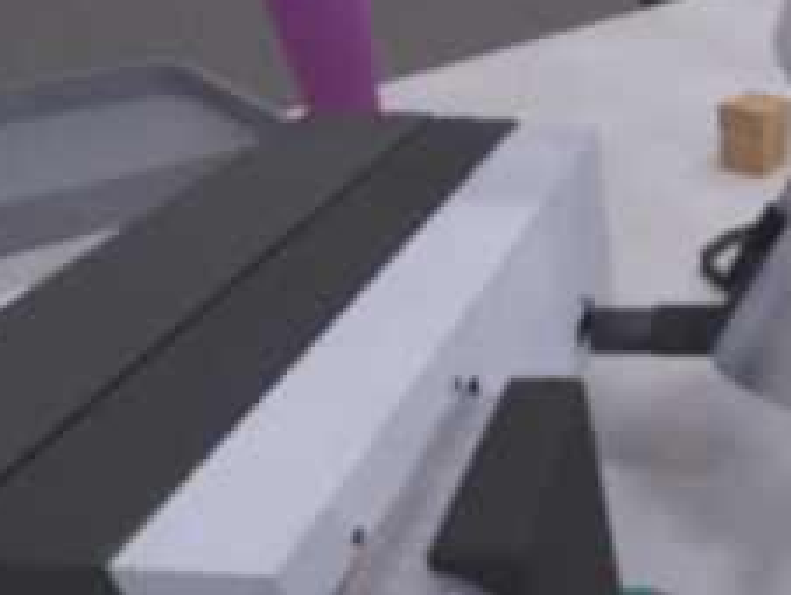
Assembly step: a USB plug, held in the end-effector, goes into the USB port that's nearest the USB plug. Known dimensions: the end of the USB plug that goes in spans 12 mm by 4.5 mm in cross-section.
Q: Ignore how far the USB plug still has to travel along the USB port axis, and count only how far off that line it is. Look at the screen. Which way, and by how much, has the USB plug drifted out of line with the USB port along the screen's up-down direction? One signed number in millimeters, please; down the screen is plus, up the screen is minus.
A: +1.4 mm

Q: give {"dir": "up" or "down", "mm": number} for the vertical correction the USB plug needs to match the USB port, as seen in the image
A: {"dir": "up", "mm": 1.4}

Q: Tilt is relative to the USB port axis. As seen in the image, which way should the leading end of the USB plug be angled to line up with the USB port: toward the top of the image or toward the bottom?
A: top

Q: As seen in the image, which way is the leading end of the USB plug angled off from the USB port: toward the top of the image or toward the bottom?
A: bottom

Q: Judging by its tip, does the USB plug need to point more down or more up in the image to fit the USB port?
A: up
